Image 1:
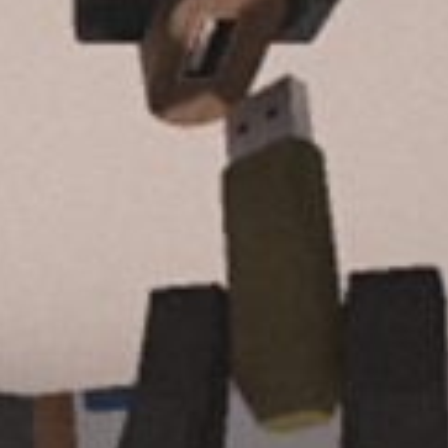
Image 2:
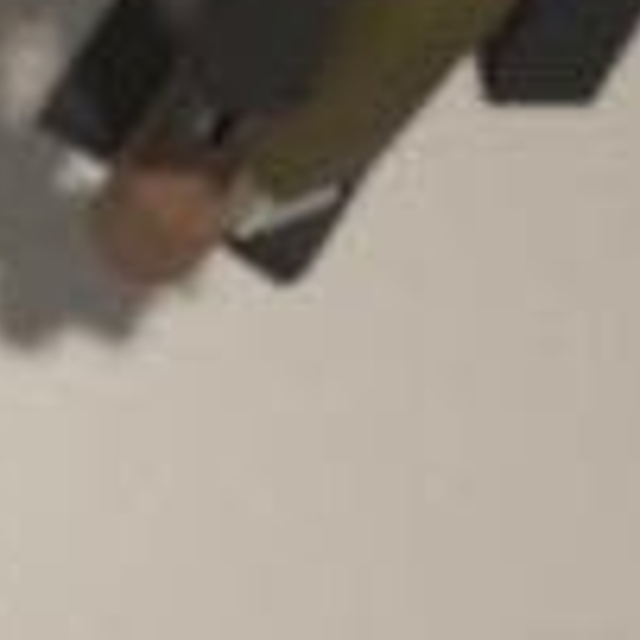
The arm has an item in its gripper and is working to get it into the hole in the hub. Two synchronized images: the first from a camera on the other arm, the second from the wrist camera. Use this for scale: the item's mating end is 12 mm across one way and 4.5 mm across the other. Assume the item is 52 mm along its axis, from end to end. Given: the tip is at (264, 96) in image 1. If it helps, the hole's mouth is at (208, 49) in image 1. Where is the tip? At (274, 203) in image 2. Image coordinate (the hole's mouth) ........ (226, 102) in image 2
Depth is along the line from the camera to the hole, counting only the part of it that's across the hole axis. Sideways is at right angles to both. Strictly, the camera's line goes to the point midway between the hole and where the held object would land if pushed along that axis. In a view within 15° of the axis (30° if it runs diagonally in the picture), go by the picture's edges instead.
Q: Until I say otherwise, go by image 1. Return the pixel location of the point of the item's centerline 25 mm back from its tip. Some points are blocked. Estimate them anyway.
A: (277, 239)
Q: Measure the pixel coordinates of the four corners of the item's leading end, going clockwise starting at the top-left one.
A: (222, 109), (289, 71), (307, 84), (241, 120)
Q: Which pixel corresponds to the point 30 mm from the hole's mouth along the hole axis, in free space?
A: (244, 220)
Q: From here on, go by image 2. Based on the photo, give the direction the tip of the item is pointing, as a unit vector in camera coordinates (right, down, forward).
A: [-0.13, 0.23, 0.96]
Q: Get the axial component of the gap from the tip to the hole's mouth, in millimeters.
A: 1.4
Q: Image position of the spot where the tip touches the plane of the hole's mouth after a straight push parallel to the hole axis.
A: (269, 208)
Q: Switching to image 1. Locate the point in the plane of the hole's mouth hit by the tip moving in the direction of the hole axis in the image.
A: (262, 89)
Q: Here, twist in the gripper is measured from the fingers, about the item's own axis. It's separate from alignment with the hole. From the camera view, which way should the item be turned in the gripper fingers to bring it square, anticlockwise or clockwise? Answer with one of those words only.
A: clockwise
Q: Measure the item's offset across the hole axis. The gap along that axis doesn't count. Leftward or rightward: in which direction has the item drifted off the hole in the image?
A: Rightward
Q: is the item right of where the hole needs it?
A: yes
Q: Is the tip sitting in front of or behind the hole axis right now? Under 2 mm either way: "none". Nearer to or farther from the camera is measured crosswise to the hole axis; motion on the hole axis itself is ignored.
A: behind
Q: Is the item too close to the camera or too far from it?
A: Too far
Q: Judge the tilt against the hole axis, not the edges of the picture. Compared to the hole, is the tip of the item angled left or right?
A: Right.
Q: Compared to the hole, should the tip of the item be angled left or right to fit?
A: Left.
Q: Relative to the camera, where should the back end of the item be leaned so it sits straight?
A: Toward the camera
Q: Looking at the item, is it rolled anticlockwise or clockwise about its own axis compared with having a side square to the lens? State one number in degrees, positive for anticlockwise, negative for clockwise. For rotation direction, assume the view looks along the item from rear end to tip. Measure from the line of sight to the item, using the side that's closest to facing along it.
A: 34
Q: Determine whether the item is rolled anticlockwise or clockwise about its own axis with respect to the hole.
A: clockwise
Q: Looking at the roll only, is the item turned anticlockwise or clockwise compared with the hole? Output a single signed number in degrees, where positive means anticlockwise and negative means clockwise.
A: -35
